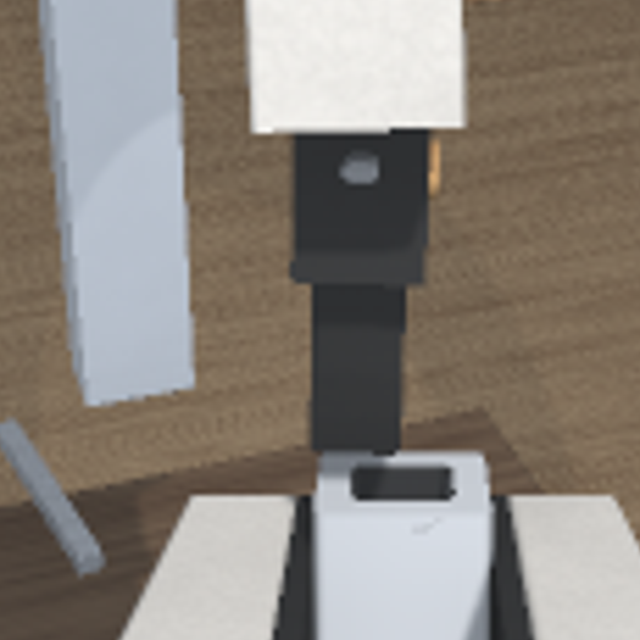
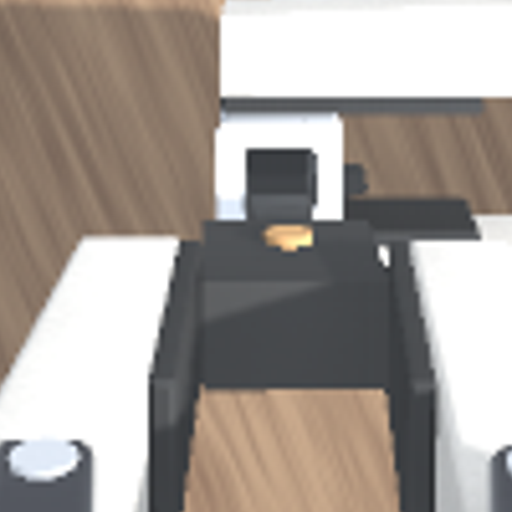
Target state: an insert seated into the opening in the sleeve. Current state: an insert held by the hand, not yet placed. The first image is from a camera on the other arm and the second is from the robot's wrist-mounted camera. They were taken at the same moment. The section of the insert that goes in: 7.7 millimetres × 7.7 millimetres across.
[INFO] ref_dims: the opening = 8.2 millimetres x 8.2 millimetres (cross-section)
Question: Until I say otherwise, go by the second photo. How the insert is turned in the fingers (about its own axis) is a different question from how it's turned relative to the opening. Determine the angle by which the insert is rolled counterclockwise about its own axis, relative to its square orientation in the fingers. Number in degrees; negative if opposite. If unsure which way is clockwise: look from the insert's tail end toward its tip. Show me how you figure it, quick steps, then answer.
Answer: Across its tip, its midline runs from (245, 224) to (310, 224)
Square in the fingers, that would run from (245, 224) to (310, 224)
So it's rolled about 0°
Final answer: 0
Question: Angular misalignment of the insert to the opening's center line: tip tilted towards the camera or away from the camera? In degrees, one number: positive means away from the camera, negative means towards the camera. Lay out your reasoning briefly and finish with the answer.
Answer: If it were straight, the insert would be seen about 18° from end-on
It's seen about 17° from end-on
Its tail end leans 18 - 17 = 1° towards the camera, so its tip points away from the camera
Final answer: 1
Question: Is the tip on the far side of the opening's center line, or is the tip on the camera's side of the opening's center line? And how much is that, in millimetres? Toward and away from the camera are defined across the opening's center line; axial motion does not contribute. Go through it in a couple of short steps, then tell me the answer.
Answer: The second photo: tip at (277, 224), opening at (279, 182)
The first photo: tip at (356, 438), opening at (402, 482)
Let g be the gap along the axis, d the offset away from the second photo's camera, and s the offset to the right in the second photo
s ≈ -0.4 mm
In the second photo it looks 4.9 mm out along the axis: 0.29 g + 0.96 d = 4.9
In the first photo it looks 3.7 mm out along the axis: 0.94 g - 0.02 d - 0.35 s = 3.7
Solving: g = 3.9 mm, d = 3.9 mm
Final answer: Far side, 3.9 mm
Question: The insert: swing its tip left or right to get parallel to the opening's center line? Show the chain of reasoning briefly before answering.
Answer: Tip at (277, 224)
30 mm back along its center line: (291, 311)
If it were straight, that would be at (281, 320)
The difference has a component of 10.5 px right
At about 10.09 px/mm, that's 10.5 / 10.09 = 1.0 mm
Its tail end leans asin(1.0 / 30) = 2° that way, so its tip points left
Final answer: Right
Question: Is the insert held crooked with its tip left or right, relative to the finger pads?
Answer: Left
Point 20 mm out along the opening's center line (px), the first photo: (402, 256)
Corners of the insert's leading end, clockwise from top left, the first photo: (313, 421), (400, 424), (400, 456), (308, 453)
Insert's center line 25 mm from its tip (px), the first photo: (363, 153)
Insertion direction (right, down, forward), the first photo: [0.00, 0.98, 0.22]
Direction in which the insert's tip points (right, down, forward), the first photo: [-0.03, 0.97, 0.25]
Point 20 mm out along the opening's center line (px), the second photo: (282, 236)
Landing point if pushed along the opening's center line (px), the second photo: (277, 214)
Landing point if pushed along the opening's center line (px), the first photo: (356, 481)
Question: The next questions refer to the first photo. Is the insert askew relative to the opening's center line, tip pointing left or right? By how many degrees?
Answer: Left, 2 degrees
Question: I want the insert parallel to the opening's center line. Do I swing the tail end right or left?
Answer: Left
